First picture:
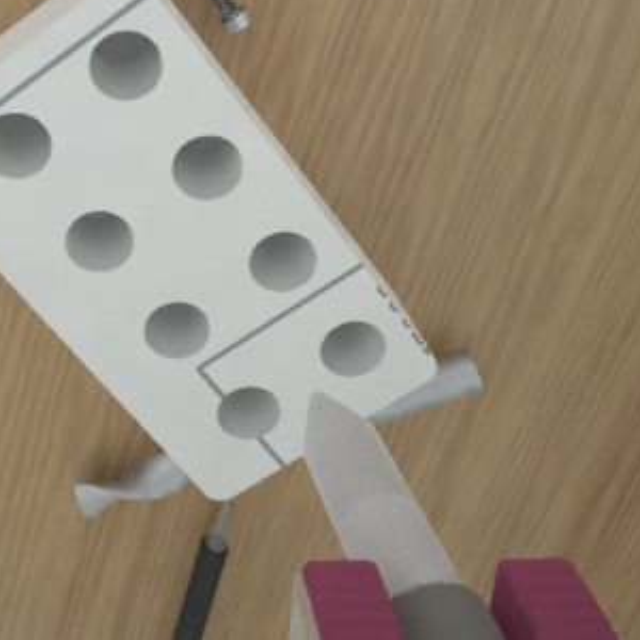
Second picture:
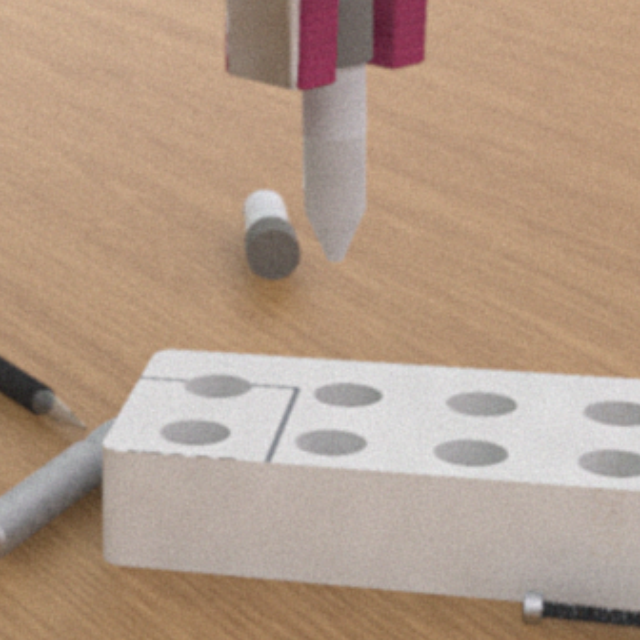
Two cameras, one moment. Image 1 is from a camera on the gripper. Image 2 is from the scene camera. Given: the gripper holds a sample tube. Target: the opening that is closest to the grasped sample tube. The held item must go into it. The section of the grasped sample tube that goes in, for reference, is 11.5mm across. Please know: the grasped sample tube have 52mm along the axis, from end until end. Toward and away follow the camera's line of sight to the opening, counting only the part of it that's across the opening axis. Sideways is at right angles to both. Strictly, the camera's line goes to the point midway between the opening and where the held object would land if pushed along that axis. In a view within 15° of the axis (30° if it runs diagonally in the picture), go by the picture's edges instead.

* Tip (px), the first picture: x=317, y=398
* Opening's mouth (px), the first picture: x=283, y=262
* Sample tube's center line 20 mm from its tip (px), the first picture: x=366, y=497
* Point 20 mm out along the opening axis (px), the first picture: x=309, y=322
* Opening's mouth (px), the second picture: x=330, y=442
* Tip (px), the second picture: x=335, y=259
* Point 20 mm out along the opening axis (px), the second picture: x=334, y=344
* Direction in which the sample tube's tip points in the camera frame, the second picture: [0.09, 0.90, 0.43]
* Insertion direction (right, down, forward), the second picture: [0.04, 0.92, 0.39]
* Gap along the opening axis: 35.7 mm
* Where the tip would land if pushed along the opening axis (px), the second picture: x=328, y=435
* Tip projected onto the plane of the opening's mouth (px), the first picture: x=269, y=275
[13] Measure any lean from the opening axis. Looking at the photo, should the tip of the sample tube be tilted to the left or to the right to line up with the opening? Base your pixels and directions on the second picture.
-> To the left.
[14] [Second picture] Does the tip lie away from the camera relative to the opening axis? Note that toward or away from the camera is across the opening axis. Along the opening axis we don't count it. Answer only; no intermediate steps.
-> Yes
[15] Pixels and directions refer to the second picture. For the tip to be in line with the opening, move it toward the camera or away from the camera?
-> Toward
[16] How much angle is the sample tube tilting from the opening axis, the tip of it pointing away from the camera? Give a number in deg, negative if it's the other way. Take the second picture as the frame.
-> 3
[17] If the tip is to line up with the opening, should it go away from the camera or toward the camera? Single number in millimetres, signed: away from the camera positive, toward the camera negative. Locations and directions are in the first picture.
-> -1.8
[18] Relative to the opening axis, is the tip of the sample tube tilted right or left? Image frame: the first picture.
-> Left
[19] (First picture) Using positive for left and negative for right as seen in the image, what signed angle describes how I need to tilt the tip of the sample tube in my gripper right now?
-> -4°
